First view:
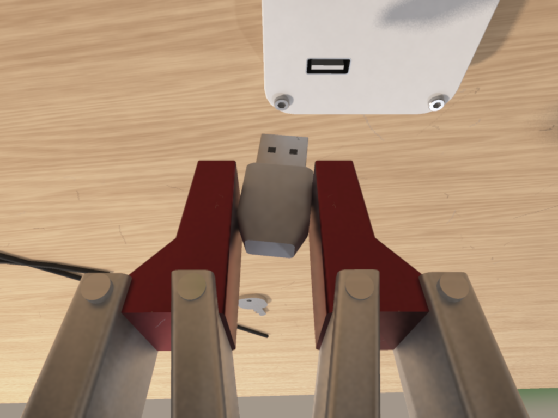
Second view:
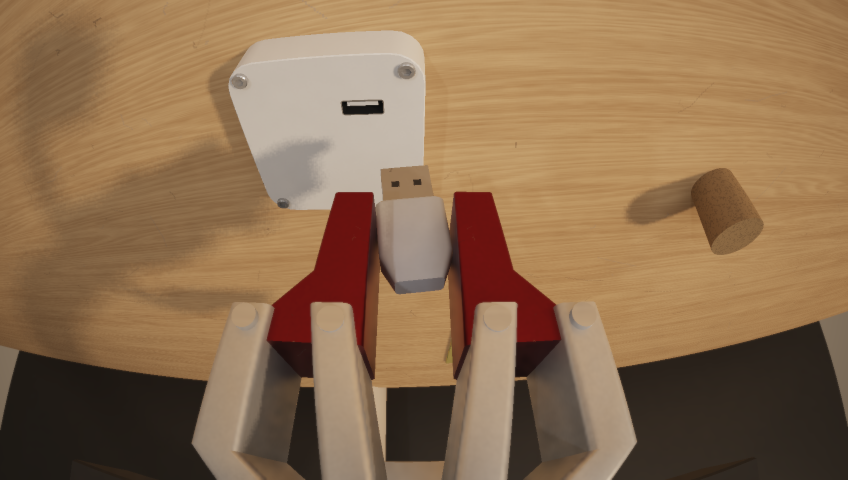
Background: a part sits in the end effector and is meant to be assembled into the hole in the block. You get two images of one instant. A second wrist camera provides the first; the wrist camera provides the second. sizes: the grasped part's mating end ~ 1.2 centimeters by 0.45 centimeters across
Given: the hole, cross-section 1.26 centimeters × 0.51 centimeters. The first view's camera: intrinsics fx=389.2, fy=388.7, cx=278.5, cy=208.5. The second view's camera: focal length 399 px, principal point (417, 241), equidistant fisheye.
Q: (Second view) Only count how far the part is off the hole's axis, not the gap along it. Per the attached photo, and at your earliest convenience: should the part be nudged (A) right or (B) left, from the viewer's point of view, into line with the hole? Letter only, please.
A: B

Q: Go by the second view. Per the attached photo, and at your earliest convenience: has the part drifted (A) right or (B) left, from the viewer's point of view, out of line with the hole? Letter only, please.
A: A

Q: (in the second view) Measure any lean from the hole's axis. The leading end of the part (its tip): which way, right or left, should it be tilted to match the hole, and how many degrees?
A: Right, 7°

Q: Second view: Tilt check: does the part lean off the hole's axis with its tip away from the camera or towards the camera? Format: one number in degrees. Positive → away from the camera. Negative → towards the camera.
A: -1

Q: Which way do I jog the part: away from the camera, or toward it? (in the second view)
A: away

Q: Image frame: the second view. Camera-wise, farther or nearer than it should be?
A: Nearer

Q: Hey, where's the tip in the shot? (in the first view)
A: (284, 141)

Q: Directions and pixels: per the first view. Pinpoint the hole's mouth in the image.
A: (328, 66)

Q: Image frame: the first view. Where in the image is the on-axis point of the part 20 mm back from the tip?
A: (276, 203)

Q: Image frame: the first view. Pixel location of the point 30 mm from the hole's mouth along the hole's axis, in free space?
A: (337, 138)

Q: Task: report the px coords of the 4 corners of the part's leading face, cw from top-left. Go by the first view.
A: (261, 132), (308, 136), (307, 149), (261, 145)

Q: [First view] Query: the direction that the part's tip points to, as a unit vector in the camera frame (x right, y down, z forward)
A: [0.11, -0.80, 0.58]

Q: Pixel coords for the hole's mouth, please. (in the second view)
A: (362, 107)

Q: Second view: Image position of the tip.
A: (404, 172)

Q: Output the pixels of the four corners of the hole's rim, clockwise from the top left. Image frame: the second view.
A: (341, 101), (382, 100), (383, 113), (343, 114)

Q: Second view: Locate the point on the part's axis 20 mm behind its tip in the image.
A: (413, 237)

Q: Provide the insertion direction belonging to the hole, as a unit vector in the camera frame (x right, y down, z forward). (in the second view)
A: [-0.01, -0.82, 0.57]

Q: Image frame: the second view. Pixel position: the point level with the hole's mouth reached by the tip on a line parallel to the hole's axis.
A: (405, 103)

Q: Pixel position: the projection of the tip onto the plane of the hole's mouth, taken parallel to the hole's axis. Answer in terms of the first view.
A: (283, 69)

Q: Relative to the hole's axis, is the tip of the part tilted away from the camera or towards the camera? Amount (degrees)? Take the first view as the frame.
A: 2° away

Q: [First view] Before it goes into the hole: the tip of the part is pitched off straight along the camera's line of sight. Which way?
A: Away from the lens
